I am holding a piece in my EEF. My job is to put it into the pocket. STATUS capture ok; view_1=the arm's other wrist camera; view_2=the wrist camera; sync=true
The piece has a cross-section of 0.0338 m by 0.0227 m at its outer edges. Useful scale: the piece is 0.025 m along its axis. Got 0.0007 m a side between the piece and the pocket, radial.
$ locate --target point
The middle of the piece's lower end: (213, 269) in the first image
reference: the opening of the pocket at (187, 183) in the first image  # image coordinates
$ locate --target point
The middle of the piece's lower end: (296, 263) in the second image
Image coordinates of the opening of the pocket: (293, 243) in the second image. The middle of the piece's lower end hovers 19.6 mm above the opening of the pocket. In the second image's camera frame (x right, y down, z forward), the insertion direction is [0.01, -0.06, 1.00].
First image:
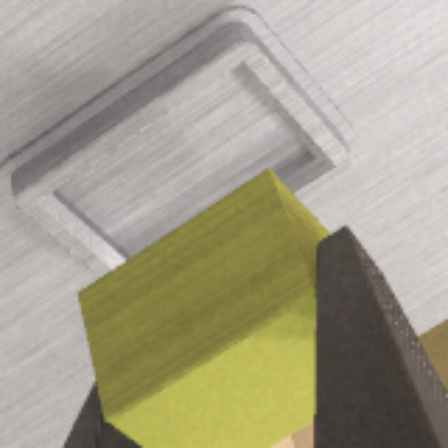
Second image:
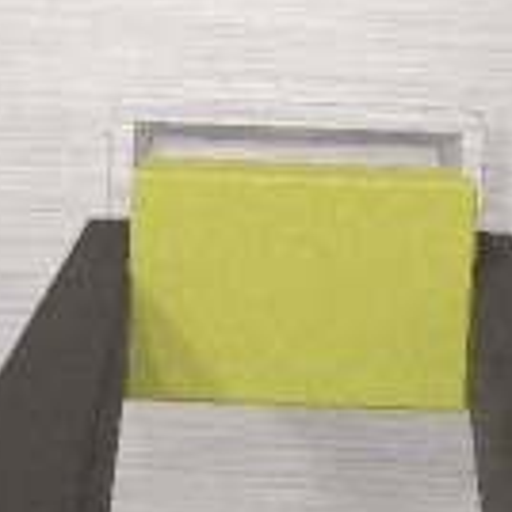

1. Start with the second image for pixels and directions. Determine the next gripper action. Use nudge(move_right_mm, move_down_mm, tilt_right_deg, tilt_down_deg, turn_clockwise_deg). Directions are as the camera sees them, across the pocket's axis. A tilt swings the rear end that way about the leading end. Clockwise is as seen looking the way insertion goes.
nudge(0.0, -0.1, 0, 0, 0)
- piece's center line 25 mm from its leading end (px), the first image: (253, 396)
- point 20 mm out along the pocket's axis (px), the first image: (214, 271)
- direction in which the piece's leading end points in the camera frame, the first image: [-0.21, -0.68, 0.70]
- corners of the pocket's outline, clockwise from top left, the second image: (149, 138), (445, 149), (436, 348), (143, 337)
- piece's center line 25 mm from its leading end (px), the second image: (300, 292)
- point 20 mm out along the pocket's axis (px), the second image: (296, 262)
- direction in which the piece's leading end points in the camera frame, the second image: [0.01, -0.06, 1.00]
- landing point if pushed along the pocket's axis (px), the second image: (294, 244)
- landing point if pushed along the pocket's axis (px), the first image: (187, 183)
